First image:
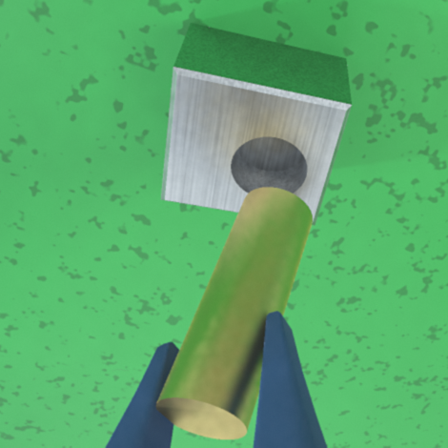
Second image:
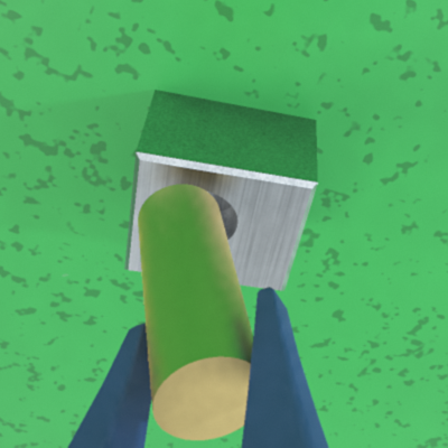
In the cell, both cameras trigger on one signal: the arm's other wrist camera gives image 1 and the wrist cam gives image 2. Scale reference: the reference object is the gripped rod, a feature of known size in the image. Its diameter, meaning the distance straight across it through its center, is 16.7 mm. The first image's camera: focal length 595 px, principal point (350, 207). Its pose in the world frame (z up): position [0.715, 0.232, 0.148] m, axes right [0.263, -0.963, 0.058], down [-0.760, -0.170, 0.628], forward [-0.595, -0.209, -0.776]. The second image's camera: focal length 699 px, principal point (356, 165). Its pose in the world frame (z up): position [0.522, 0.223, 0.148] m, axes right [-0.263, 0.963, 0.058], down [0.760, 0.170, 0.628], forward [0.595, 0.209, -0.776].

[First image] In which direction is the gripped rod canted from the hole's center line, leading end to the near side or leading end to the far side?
Near side

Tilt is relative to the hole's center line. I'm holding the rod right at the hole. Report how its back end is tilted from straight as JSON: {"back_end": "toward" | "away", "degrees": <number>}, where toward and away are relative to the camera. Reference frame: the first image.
{"back_end": "away", "degrees": 11}

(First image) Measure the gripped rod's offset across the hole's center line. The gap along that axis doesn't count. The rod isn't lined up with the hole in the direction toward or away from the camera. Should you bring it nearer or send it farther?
Nearer

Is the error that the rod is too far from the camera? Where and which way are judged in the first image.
Yes

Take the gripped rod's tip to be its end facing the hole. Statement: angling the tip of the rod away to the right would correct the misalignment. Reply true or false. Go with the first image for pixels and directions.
false

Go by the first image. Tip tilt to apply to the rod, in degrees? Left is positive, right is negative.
+13°

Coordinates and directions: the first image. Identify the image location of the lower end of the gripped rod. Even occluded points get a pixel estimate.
(278, 212)

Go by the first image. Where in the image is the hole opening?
(269, 169)

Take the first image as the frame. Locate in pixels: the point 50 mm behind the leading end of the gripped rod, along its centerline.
(201, 418)

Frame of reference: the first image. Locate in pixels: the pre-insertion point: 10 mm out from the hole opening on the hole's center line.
(267, 195)

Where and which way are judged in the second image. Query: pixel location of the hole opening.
(197, 220)

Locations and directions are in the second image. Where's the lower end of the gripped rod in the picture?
(179, 218)

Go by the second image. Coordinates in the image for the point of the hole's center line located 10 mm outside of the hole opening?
(191, 252)

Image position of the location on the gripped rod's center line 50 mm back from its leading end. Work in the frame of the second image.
(210, 398)

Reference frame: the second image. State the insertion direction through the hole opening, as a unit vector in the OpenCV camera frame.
[-0.06, -0.63, 0.78]

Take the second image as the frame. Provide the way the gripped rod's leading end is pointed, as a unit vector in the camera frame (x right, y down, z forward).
[-0.30, -0.47, 0.83]

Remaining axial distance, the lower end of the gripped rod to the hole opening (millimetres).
7 mm

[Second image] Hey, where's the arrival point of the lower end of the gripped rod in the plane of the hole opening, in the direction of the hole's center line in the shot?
(184, 195)

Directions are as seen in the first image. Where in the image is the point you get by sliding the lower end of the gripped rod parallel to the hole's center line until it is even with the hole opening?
(279, 193)

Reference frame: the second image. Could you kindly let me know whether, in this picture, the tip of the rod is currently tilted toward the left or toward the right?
The tip is tilted toward the left.

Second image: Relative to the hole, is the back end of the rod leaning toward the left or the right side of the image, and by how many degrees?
Toward the right side, 11 degrees
